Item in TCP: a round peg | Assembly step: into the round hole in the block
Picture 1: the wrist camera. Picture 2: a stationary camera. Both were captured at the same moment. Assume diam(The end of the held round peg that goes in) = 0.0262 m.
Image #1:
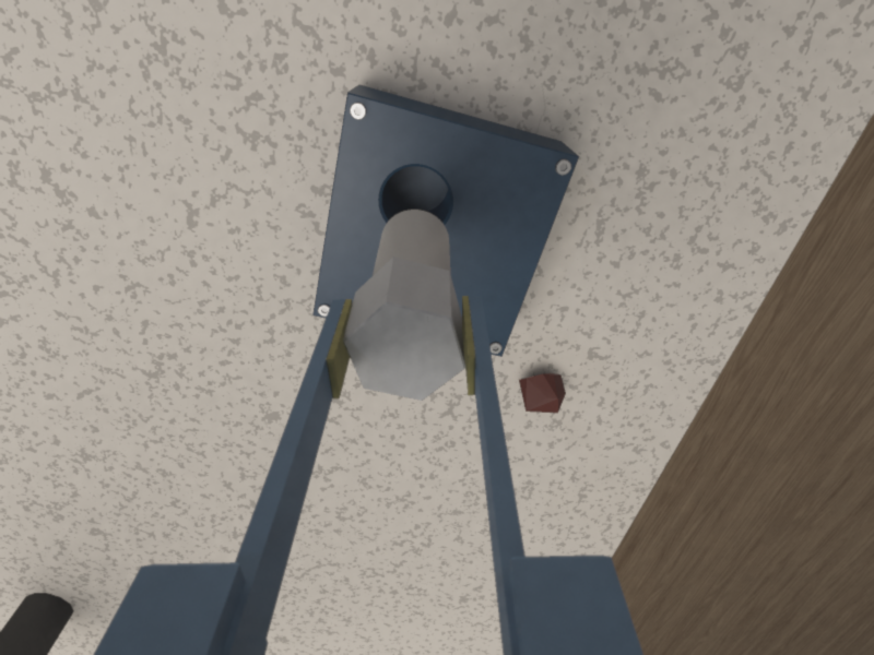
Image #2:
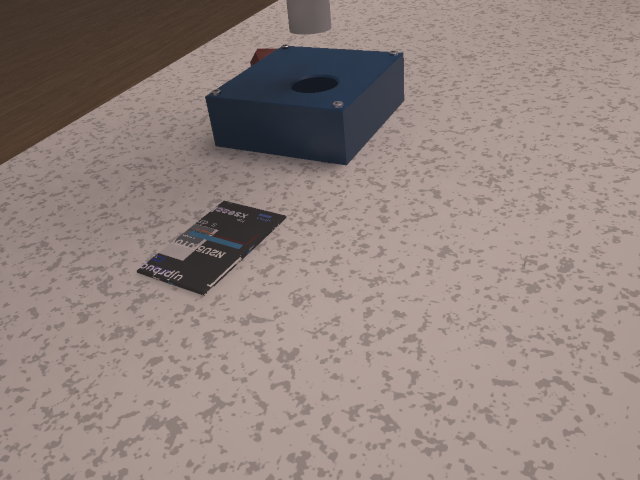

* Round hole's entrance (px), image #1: [415, 202]
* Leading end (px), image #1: [415, 242]
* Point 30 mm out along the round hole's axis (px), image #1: [413, 224]
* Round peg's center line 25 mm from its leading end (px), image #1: [412, 272]
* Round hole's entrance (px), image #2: [314, 83]
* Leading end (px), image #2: [310, 29]
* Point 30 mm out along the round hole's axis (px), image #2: [309, 36]
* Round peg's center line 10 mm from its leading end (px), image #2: [309, 12]
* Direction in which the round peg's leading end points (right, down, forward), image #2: [0.08, 0.85, 0.52]
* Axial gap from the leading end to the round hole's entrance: 32.4 mm
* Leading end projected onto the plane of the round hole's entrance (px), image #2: [315, 79]
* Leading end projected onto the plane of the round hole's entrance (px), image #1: [417, 216]
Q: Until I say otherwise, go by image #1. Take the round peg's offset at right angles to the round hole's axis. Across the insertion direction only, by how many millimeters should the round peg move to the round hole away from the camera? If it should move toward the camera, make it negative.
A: -6.0 mm
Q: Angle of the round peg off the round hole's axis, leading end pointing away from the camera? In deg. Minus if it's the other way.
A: -3
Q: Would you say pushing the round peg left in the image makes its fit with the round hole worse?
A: No
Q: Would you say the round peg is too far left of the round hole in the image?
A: No
